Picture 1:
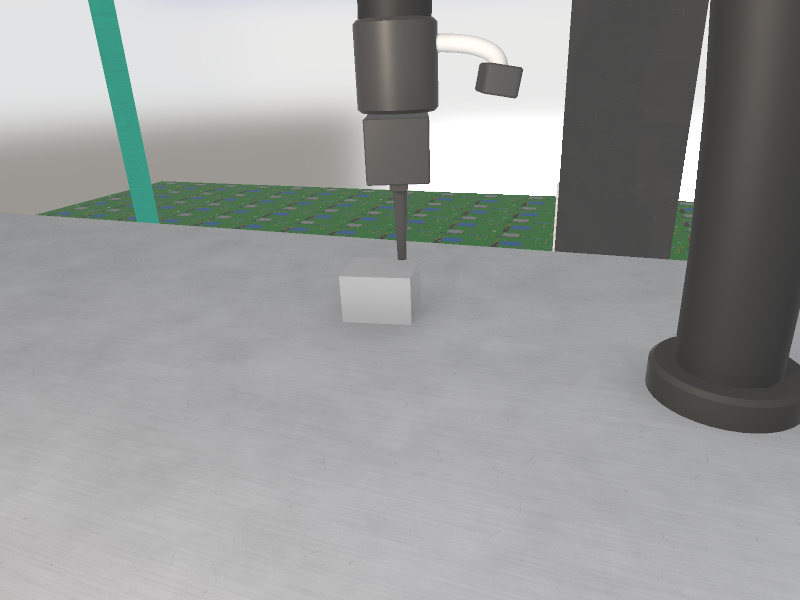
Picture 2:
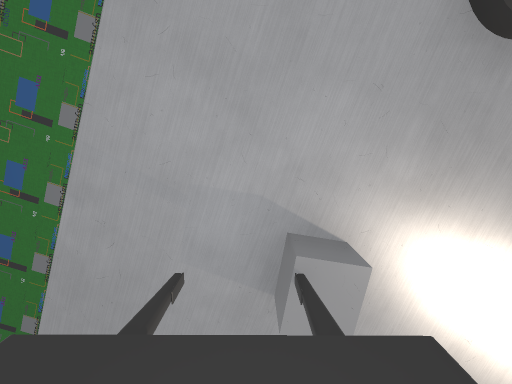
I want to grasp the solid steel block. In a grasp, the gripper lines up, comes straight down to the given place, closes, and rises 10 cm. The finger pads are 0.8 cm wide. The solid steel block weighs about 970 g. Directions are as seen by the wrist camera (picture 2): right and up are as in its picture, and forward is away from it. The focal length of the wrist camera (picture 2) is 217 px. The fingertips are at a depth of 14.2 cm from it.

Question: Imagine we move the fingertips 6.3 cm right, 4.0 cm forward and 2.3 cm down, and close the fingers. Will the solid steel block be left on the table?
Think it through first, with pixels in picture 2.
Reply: Open fingertips: (275, 286) and (361, 286)
Their height above the table: 0.7 cm
Way in: clear.
The fingers overlap it by 3.5 cm from their tips.
Width at the pads: 5.0 cm
Once gripped, the pads press on it head-on.
Weight: about 970 g
Center of mass: (316, 283), 1.1 cm horizontally from the middle of where it's gripped
The pads can hold that.
Answer: No.

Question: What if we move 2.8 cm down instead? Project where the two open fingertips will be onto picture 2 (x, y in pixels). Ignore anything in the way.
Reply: (184, 320) and (294, 320)

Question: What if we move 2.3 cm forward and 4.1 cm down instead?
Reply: (194, 318) and (289, 319)
